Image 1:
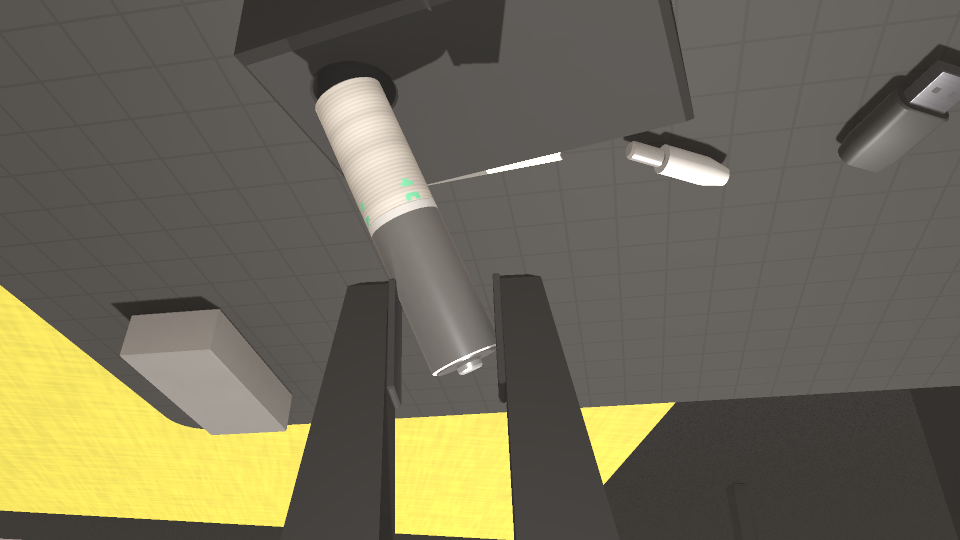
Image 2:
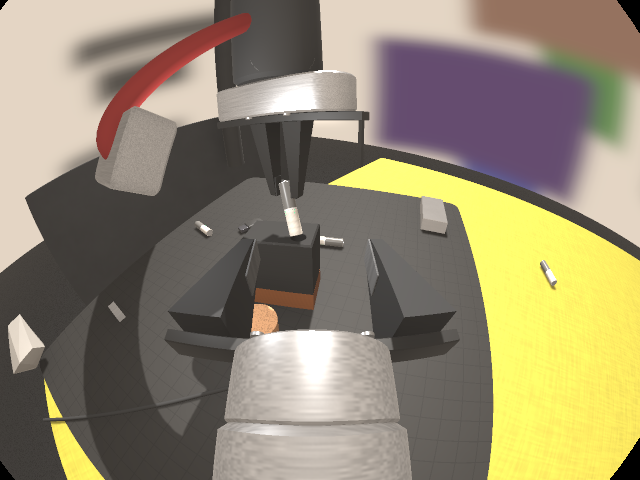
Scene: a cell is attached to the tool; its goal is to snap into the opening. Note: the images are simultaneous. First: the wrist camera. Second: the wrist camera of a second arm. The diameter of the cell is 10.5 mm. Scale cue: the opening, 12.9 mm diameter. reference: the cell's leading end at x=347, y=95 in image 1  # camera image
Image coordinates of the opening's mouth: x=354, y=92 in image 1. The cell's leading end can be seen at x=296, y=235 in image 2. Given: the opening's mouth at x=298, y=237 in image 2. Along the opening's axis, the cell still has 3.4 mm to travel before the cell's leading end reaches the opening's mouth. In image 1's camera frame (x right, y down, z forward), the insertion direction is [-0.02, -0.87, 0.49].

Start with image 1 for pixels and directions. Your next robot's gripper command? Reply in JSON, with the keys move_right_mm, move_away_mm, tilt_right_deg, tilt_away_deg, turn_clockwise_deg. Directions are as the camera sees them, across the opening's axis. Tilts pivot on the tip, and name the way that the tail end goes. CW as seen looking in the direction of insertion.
{"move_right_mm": 1.0, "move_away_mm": 3.0, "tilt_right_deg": -27, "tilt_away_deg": -12, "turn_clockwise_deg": 0}

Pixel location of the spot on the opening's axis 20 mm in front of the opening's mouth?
x=345, y=198

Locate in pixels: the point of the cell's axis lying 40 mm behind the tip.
x=456, y=336

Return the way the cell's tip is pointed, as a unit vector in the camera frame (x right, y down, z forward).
[-0.42, -0.89, 0.19]

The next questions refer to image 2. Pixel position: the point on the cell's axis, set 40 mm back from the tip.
x=285, y=187

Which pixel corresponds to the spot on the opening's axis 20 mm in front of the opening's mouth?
x=297, y=214

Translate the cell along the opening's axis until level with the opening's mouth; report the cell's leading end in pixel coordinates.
x=296, y=238

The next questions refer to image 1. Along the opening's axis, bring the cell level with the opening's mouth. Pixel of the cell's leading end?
x=348, y=78

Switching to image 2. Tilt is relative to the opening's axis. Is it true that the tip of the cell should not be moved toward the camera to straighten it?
Yes

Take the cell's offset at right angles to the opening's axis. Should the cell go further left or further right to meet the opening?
right

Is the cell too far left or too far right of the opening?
left
